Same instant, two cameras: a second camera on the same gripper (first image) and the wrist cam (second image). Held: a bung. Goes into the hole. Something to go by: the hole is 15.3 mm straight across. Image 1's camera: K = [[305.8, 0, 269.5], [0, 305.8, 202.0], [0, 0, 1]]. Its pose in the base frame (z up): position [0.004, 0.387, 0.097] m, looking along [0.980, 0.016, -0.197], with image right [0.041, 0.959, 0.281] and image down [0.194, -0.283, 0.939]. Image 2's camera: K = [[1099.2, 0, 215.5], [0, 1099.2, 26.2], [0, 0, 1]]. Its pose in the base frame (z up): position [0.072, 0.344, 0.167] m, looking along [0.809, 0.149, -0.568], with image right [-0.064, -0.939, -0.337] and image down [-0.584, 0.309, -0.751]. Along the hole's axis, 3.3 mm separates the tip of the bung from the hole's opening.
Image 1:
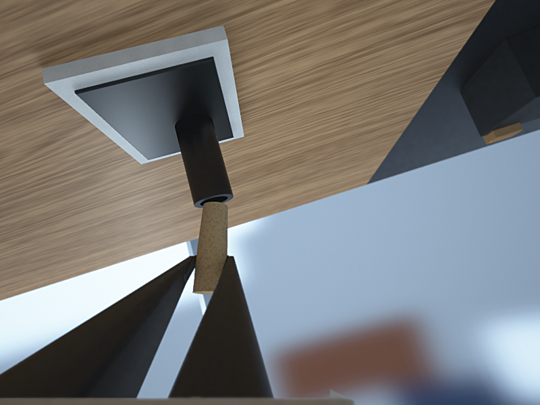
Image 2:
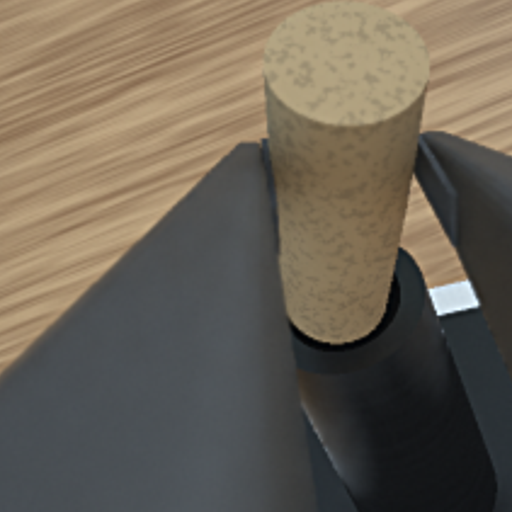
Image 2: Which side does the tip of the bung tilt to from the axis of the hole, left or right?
left
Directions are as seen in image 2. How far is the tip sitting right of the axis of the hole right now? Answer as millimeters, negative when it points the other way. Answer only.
-0.6
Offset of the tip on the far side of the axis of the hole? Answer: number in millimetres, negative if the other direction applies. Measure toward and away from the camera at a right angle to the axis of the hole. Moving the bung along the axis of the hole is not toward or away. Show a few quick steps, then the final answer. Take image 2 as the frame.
Image 2: tip at (334, 295), hole at (342, 300)
Image 1: tip at (215, 206), hole at (214, 201)
Let g be the gap along the axis, d the offset away from image 2's camera, and s the offset to the right in image 2
s ≈ -0.6 mm
In image 2 it looks 0.9 mm out along the axis: 0.64 g + 0.77 d = 0.9
In image 1 it looks 2.8 mm out along the axis: 0.97 g + 0.23 d + 0.08 s = 2.8
Solving: g = 3.3 mm, d = -1.6 mm
Answer: -1.6
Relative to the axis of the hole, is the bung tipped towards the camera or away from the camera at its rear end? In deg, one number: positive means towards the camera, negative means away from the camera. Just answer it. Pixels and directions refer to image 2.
+14
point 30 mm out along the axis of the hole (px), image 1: (228, 255)
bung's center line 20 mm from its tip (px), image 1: (212, 243)
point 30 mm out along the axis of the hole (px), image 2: (269, 138)
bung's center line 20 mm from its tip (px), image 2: (338, 205)
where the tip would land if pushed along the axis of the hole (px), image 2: (341, 311)
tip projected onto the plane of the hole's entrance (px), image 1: (214, 200)
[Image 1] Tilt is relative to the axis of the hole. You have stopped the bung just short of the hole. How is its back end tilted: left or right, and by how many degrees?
Left, 17°
